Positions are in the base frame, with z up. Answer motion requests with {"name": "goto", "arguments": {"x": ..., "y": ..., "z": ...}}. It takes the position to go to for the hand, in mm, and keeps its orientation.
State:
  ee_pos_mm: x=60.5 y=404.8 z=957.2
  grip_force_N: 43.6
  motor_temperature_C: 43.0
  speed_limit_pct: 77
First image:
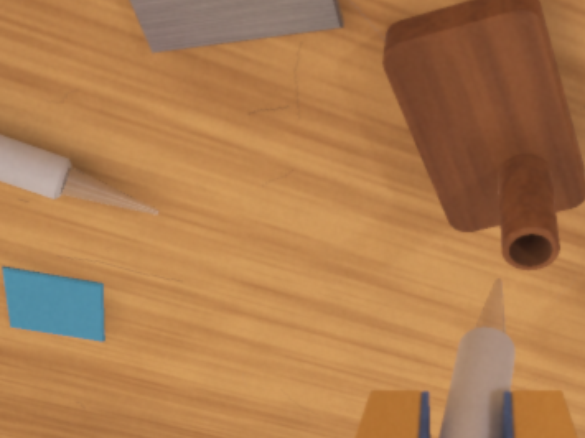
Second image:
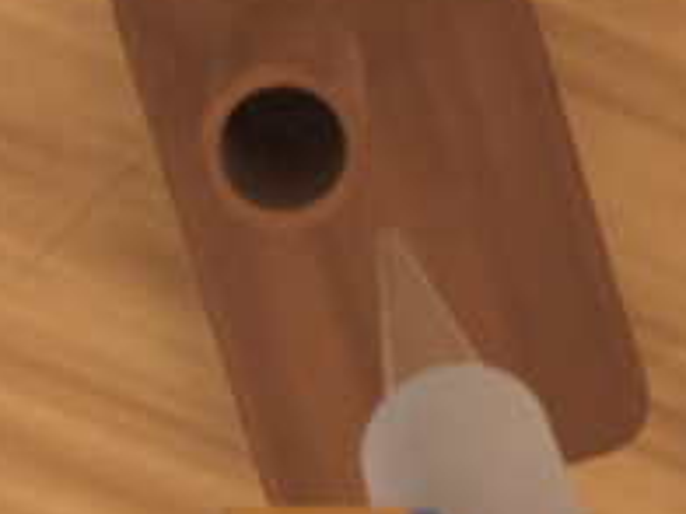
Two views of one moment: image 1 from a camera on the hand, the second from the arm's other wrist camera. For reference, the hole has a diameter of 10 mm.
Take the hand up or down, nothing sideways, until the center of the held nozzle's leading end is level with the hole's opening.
{"name": "goto", "arguments": {"x": 60.5, "y": 404.8, "z": 944.3}}
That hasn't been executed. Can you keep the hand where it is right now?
{"name": "goto", "arguments": {"x": 60.5, "y": 404.8, "z": 957.2}}
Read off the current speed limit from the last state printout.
77%
